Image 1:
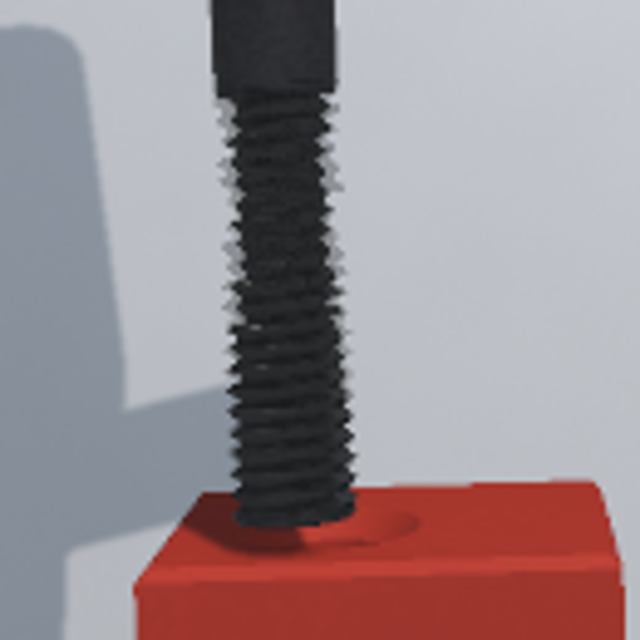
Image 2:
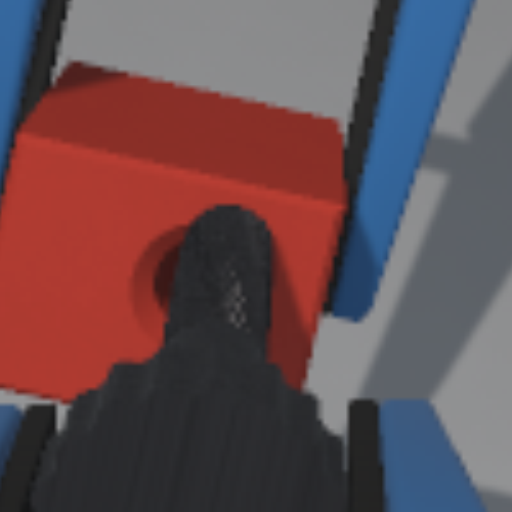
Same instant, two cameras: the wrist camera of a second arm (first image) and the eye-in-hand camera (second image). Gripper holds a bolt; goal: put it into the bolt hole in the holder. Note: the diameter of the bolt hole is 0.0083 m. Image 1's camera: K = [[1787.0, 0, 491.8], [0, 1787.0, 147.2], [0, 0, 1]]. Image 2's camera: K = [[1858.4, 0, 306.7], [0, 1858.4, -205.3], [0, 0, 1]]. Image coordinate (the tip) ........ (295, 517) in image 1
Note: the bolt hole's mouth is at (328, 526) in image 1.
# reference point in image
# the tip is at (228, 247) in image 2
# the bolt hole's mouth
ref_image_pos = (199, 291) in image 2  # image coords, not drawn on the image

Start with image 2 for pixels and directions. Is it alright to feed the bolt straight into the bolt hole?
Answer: Not yet. Swing the bolt's back end 3° toward the viewer, pivoting on its tip. Shift the bolt 1.7 mm to the left and 4.8 mm away from the viewer. Then guide it straight in.
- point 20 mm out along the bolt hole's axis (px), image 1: (318, 218)
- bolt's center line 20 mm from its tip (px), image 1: (281, 195)
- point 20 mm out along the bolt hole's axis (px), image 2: (182, 373)
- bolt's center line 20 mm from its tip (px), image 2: (216, 338)
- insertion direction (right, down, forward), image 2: [0.01, -0.04, 1.00]
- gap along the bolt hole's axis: 1.8 mm
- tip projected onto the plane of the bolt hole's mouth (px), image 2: (229, 241)
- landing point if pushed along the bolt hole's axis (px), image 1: (296, 545)
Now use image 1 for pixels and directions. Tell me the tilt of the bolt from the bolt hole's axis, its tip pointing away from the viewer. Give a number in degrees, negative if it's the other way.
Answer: -3
